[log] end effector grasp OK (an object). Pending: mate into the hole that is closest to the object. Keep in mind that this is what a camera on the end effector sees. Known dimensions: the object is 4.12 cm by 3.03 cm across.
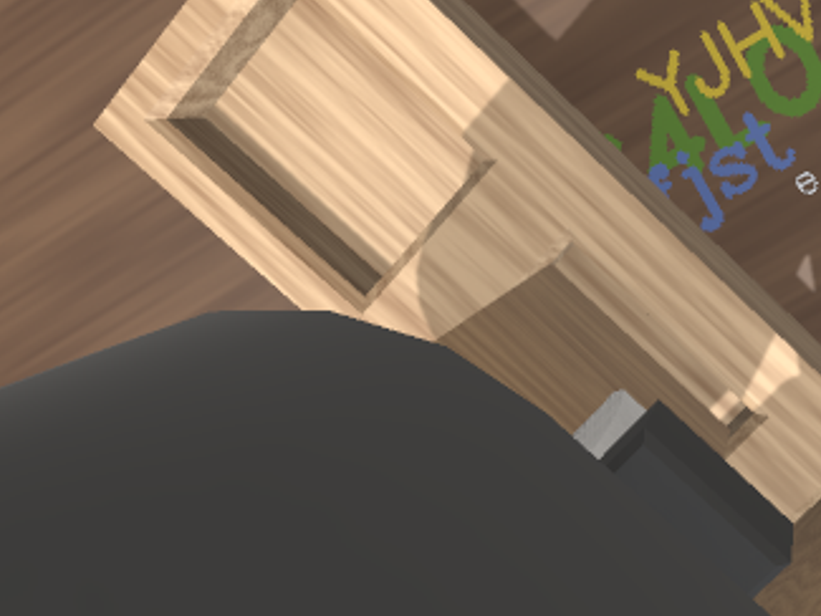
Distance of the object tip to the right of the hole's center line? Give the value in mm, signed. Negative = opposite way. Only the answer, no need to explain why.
-1.3
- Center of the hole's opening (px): (599, 396)
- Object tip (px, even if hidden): (583, 408)
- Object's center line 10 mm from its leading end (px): (571, 425)
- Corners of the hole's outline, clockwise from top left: (568, 242), (753, 416), (628, 539), (446, 376)
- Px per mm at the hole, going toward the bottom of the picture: 5.4
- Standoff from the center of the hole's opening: 8.0 mm
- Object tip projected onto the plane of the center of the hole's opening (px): (592, 395)
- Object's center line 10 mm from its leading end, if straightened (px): (571, 425)
